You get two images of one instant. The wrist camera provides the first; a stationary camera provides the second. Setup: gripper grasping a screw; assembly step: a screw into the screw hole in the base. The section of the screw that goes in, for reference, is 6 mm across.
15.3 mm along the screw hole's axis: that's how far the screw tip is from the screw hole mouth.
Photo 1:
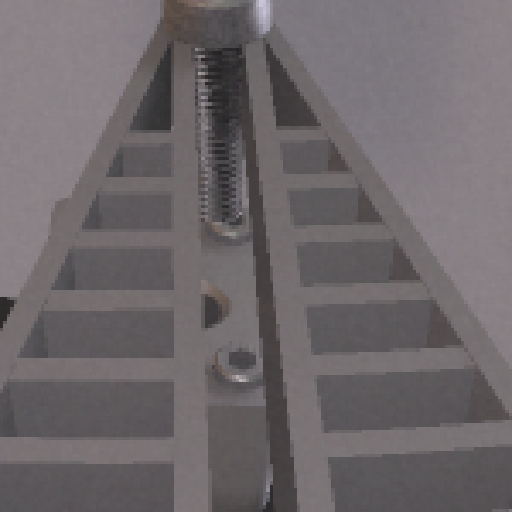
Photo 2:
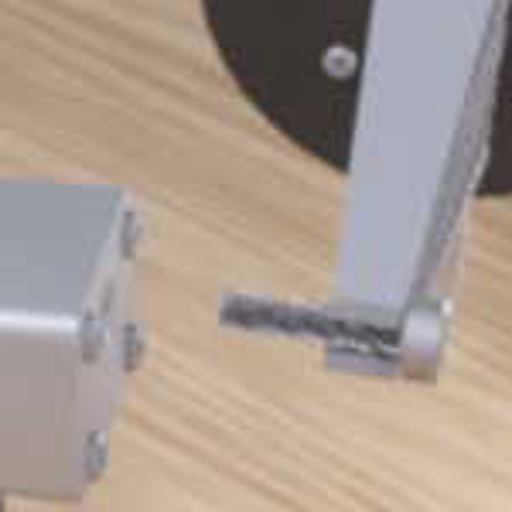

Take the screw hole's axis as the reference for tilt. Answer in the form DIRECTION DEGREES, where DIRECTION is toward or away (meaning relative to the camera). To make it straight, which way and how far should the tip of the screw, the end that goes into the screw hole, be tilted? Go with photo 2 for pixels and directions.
away 3
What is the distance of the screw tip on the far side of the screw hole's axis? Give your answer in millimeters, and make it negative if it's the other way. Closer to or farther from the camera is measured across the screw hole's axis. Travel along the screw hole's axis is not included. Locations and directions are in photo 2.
-0.3
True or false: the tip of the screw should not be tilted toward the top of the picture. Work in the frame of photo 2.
True
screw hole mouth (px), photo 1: (192, 303)
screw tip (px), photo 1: (217, 209)
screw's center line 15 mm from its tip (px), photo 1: (217, 100)
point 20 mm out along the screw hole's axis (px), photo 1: (206, 173)
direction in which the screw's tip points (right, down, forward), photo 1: [0.02, 0.90, 0.44]
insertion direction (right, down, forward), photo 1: [-0.07, 0.90, 0.43]
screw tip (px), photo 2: (221, 308)
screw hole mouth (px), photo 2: (108, 312)
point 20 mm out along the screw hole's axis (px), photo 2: (255, 324)
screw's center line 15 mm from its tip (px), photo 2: (332, 326)
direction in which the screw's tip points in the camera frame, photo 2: [-0.98, -0.16, 0.15]
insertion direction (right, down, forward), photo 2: [-0.97, -0.08, 0.21]
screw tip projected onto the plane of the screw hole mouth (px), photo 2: (108, 299)
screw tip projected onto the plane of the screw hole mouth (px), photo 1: (205, 308)
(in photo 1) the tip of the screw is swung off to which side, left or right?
right
